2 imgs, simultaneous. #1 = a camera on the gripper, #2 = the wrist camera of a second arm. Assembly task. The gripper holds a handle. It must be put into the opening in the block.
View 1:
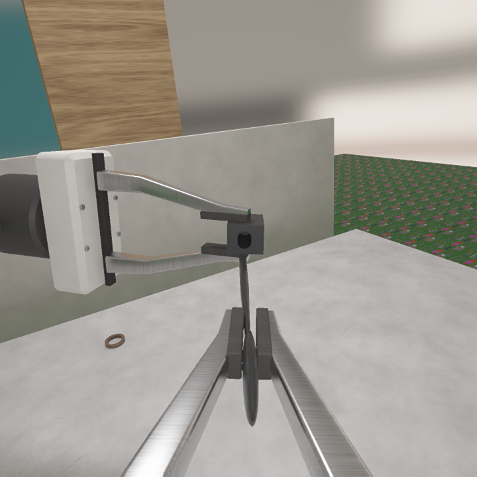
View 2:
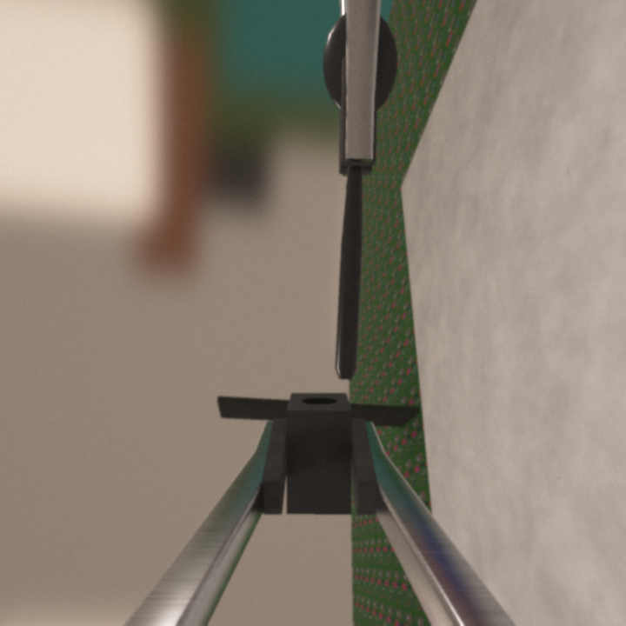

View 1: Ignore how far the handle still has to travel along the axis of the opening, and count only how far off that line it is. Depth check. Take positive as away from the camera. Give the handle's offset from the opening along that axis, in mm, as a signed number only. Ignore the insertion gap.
+9.5

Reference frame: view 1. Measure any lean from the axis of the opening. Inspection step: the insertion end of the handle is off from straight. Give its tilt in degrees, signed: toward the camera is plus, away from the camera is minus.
2°

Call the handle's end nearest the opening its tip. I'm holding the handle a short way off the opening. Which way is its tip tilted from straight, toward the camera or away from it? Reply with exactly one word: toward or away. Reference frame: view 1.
toward

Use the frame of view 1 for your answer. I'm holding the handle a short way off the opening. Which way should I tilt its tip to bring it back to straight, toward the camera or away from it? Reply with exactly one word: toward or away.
away

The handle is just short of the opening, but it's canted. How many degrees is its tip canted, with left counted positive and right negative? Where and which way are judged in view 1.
+3°

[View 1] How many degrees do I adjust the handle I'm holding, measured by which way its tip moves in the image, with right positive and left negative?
3°

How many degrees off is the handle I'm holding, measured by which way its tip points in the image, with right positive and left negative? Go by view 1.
-3°
